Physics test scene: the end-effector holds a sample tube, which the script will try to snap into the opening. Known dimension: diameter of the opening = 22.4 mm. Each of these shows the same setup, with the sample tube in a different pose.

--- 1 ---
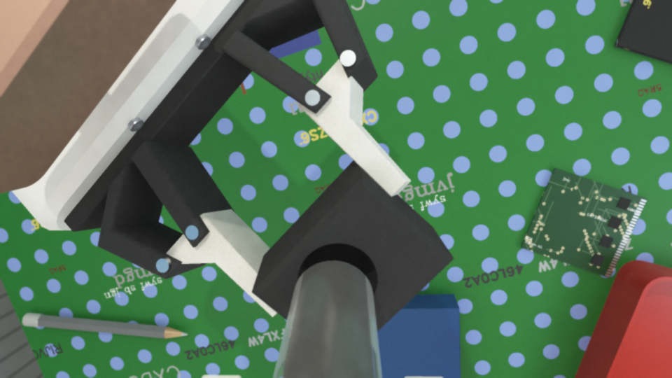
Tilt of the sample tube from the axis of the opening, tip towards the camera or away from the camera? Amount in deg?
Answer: 0 degrees

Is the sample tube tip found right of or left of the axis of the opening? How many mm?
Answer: left, 1.3 mm

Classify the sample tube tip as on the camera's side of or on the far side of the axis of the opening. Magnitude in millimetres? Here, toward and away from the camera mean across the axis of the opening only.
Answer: far side, 2.3 mm

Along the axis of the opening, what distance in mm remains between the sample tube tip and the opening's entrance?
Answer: 3.9 mm

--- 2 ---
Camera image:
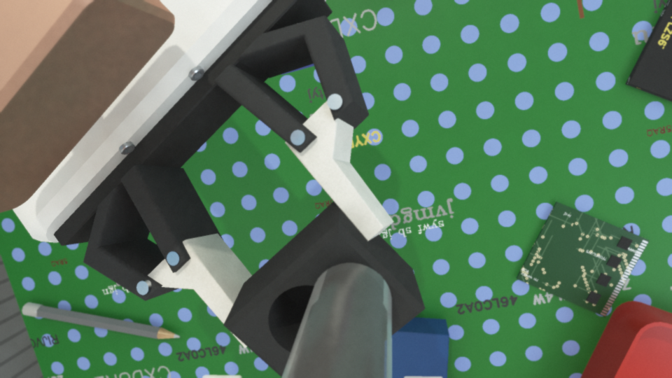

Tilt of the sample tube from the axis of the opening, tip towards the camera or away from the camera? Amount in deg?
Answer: 0 degrees

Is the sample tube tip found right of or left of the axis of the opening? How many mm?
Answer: right, 11.6 mm

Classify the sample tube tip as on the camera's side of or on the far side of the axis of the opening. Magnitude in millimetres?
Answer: camera's side, 9.6 mm

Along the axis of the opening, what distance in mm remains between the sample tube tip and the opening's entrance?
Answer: 2.4 mm

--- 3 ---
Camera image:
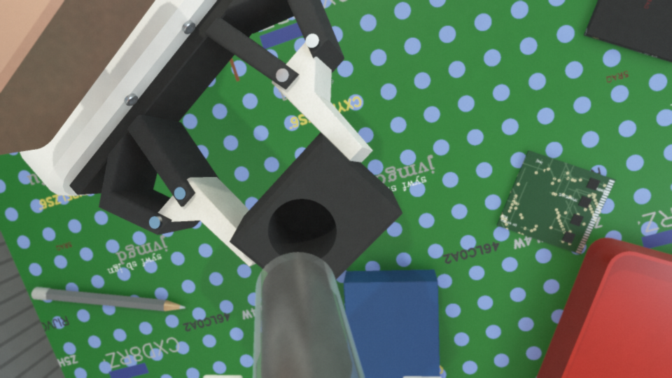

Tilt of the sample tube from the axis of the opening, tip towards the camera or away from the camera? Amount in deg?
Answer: towards, 1 degree

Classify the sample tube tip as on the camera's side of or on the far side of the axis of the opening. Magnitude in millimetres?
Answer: far side, 5.0 mm

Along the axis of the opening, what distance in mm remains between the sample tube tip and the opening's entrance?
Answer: 28.4 mm

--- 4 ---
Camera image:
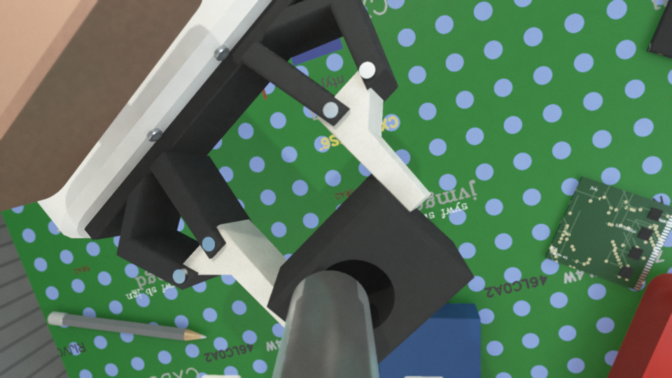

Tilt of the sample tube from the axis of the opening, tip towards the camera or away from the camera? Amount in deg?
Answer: away, 3 degrees

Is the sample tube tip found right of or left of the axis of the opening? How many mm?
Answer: left, 6.5 mm

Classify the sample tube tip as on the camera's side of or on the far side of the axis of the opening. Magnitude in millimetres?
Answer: far side, 2.4 mm

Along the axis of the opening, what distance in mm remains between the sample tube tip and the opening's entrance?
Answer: 0.7 mm

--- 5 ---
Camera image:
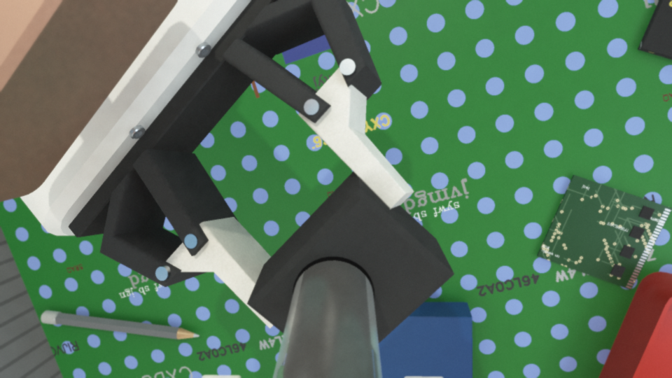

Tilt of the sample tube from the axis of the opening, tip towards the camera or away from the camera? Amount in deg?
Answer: 0 degrees

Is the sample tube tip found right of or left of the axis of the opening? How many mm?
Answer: 0.0 mm

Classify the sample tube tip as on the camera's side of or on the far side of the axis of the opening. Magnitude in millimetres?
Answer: 0.0 mm

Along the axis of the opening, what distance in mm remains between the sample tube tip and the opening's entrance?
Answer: 0.6 mm
